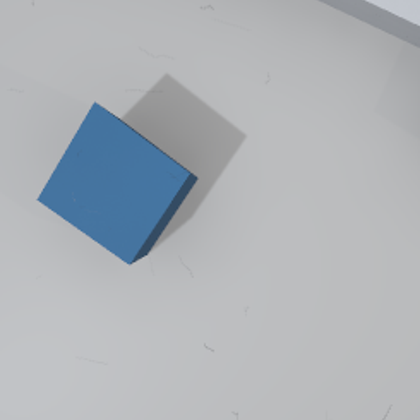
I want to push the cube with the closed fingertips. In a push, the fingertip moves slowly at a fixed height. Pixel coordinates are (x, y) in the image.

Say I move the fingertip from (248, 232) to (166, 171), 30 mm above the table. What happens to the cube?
It slides, and turns counterclockwise by about 25° (seen from above).
